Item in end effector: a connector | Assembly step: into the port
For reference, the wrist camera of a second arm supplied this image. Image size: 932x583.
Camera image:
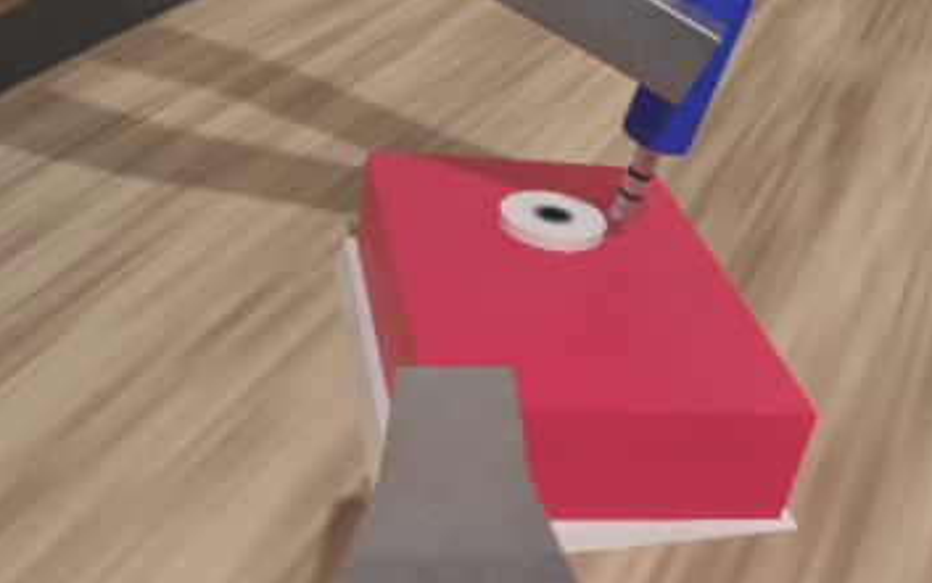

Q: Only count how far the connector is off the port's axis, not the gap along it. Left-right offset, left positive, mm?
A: -9.3 mm
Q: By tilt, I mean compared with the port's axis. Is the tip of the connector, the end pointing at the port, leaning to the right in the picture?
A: No
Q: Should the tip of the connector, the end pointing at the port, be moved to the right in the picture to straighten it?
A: Yes
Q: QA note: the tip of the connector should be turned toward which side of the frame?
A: Right
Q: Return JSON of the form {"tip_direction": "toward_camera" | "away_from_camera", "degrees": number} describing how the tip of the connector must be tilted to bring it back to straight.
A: {"tip_direction": "toward_camera", "degrees": 5}
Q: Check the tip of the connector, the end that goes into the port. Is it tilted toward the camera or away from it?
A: Away from it
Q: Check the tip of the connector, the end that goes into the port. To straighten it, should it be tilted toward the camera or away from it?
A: Toward the camera
